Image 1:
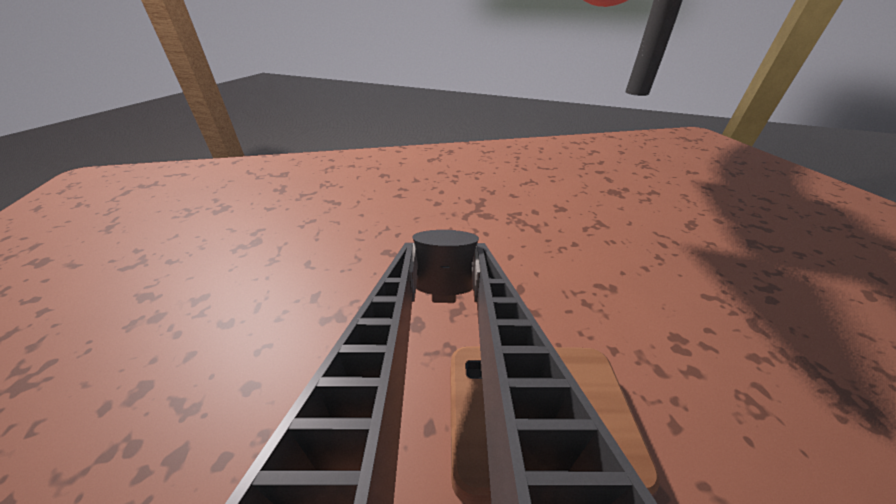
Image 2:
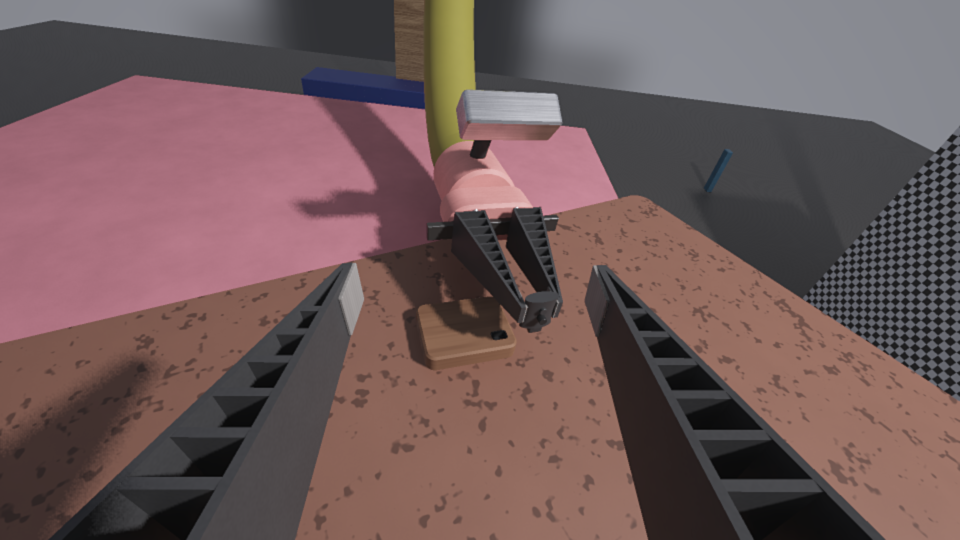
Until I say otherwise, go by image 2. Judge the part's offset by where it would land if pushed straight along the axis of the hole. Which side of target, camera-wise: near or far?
Near.
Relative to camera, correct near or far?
Far
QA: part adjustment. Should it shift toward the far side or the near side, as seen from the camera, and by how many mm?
Far side, 7.1 mm
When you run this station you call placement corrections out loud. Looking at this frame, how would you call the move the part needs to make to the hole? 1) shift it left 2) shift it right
1
